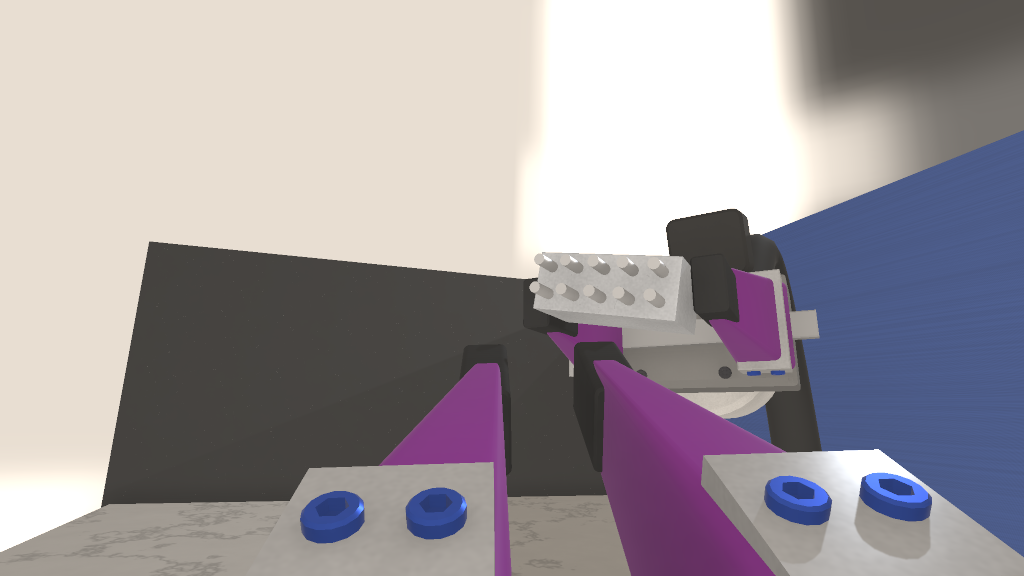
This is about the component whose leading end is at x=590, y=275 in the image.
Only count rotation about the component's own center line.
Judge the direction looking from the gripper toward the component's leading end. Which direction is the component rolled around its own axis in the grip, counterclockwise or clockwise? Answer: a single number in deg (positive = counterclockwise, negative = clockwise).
10.1
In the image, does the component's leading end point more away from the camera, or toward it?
toward
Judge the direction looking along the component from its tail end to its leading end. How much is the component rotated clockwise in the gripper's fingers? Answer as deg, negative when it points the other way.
-10.1
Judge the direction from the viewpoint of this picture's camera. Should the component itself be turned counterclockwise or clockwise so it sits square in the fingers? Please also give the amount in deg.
10.1° counterclockwise
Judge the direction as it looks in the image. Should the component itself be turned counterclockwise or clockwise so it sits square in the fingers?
counterclockwise
